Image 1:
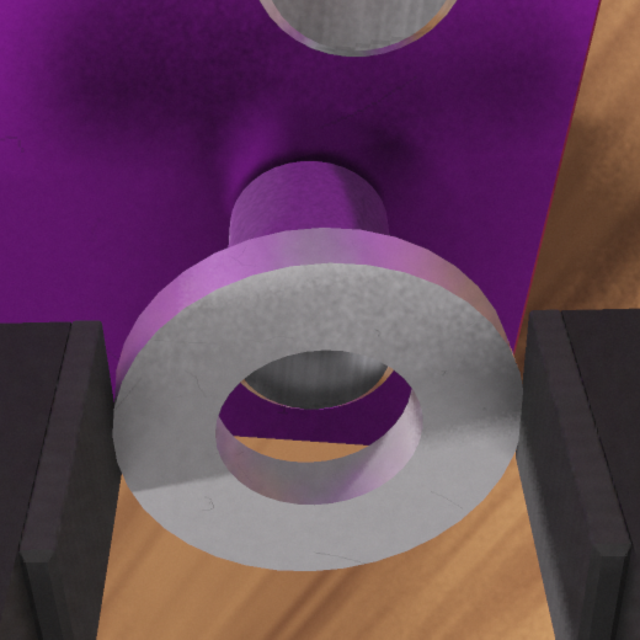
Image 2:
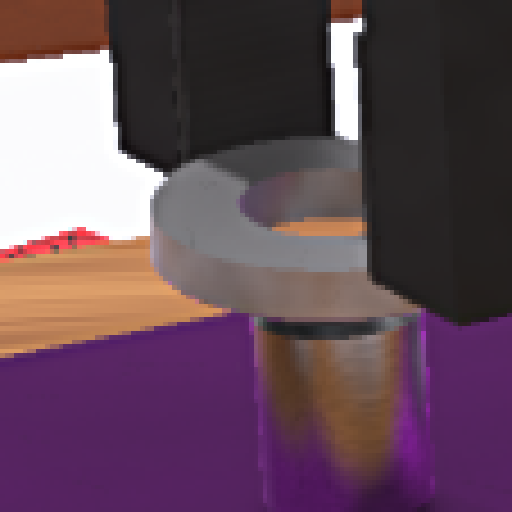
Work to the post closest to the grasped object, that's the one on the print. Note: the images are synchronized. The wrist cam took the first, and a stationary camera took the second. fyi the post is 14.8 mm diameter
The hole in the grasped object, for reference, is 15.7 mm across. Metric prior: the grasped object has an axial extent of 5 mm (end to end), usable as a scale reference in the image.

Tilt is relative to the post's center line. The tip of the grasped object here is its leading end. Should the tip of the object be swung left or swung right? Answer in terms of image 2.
It should be swung right.

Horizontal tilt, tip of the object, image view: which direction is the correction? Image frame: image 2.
Right

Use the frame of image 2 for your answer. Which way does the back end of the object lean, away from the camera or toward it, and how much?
Toward the camera, 4 degrees.
